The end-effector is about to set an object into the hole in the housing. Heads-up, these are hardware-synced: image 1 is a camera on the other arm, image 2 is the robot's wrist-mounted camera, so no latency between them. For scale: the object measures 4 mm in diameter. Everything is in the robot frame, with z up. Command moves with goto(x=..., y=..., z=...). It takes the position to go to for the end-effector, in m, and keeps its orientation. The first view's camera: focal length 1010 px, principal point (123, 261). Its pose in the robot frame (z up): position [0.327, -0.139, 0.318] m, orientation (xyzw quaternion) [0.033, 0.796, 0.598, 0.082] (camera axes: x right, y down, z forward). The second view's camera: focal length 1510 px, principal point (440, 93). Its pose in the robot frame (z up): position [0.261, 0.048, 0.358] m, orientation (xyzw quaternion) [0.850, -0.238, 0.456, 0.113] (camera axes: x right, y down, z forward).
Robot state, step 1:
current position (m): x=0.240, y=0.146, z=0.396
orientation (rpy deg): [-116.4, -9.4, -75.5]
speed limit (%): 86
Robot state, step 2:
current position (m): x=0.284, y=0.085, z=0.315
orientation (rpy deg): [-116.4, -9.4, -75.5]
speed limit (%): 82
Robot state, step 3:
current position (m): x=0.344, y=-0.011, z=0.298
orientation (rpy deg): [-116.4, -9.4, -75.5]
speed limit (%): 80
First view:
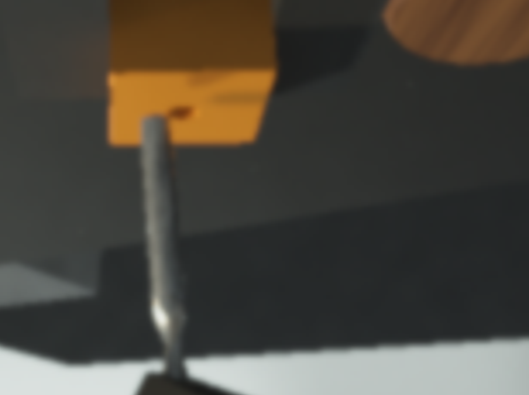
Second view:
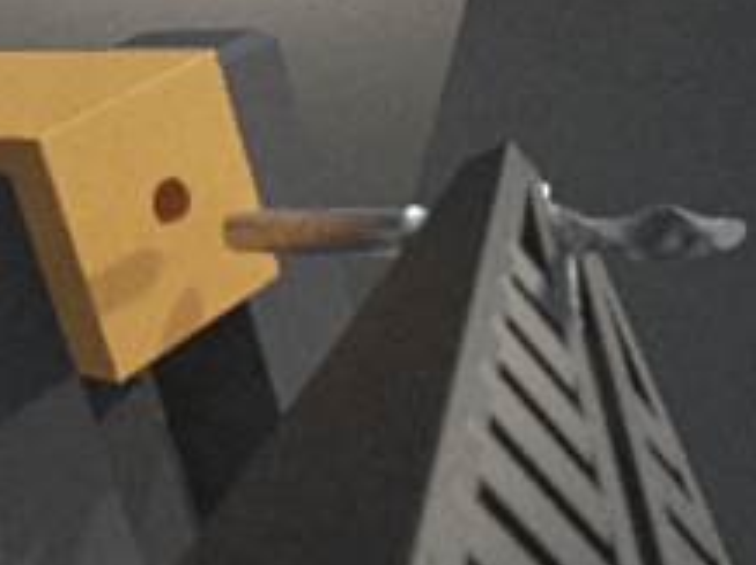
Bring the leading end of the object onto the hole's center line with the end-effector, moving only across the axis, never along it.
goto(x=0.341, y=-0.006, z=0.298)

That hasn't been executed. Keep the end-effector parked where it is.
goto(x=0.344, y=-0.011, z=0.298)
